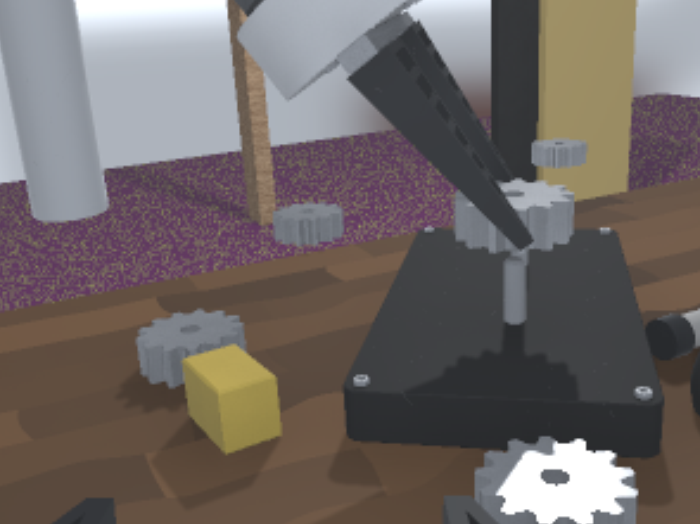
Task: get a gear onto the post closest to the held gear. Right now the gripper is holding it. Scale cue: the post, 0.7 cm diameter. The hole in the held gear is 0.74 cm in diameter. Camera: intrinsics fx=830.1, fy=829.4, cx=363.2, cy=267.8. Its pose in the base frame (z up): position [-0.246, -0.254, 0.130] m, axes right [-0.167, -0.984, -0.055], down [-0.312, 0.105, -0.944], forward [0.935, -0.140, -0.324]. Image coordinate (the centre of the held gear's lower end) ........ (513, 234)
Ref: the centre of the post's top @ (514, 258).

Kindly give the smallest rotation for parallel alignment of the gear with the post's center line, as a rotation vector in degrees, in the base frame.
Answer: [0, 1, 0]
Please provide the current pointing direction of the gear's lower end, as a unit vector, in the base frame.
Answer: [0.02, -0.01, -1.00]
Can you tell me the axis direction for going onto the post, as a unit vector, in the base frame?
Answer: [0.00, 0.00, -1.00]
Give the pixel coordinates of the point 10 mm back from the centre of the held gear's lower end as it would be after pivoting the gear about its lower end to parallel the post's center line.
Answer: (513, 205)
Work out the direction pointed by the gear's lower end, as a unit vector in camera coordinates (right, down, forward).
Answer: [0.06, 0.94, 0.34]
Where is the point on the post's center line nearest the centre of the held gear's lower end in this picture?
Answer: (515, 234)
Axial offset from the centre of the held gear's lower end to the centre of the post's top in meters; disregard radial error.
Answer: 0.008 m
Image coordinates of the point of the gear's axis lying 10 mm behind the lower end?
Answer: (513, 205)
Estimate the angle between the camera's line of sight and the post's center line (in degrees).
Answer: 71°
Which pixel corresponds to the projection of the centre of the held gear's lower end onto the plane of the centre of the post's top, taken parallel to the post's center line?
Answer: (512, 258)
